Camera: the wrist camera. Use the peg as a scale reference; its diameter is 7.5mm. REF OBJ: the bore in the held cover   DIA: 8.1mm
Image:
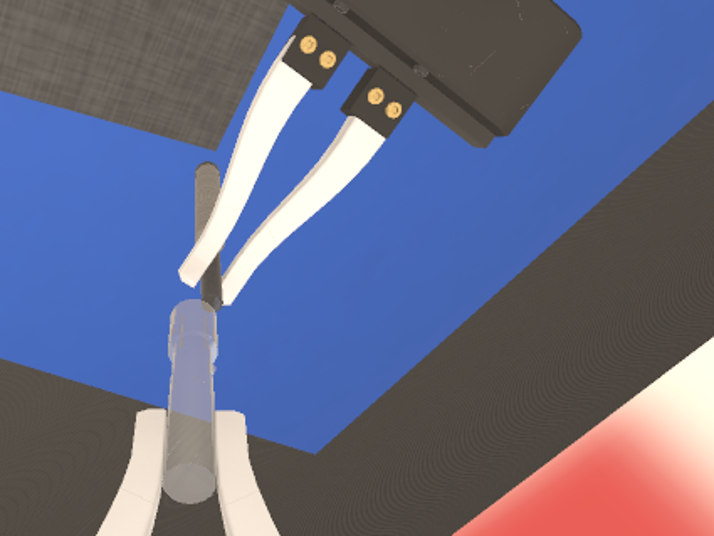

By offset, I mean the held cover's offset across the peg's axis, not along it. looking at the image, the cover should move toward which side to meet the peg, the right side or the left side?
the right side
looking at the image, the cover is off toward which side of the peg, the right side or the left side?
the left side
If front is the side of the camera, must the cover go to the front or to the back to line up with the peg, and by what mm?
To the front, 1.7 mm.
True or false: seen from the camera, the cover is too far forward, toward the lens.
False
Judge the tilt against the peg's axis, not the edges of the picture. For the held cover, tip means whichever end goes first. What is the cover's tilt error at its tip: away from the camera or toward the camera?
The tip is off by 2° away from the camera.
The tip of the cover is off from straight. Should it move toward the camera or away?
toward
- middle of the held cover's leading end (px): [193, 318]
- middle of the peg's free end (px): [212, 304]
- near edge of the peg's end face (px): [212, 296]
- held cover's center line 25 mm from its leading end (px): [192, 358]
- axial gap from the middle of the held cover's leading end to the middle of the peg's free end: 6.6 mm
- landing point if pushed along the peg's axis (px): [193, 308]
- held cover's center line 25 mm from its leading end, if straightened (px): [193, 361]
